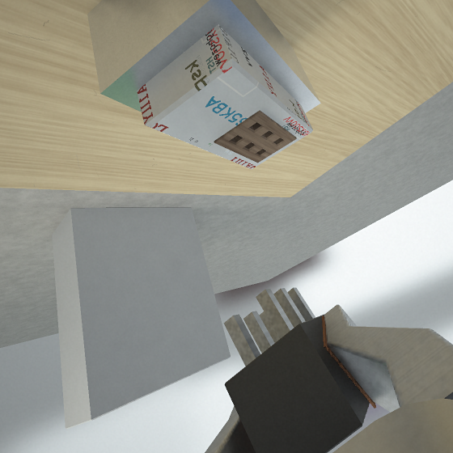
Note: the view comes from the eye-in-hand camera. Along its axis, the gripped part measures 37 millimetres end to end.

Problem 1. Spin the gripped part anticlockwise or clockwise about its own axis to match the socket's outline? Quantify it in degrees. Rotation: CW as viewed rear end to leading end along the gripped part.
8° anticlockwise

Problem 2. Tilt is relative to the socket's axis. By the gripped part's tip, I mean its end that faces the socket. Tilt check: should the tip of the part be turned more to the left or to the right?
right

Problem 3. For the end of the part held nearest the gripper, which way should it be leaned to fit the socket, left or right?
left

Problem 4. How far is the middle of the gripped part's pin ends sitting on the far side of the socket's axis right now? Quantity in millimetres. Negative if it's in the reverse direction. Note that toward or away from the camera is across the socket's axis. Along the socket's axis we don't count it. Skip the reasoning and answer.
-37

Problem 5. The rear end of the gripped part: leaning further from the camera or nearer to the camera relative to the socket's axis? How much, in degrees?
6° nearer

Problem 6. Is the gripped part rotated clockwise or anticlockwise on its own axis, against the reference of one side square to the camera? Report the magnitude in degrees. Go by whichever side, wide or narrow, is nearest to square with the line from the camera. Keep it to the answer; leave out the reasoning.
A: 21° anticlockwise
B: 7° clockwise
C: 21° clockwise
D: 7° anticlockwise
A
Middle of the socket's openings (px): (258, 141)
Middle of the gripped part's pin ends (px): (264, 303)
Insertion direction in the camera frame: [-0.36, -0.85, 0.40]
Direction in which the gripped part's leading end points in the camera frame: [-0.55, -0.70, 0.45]
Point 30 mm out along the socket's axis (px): (278, 190)
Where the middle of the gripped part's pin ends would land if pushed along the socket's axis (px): (202, 112)
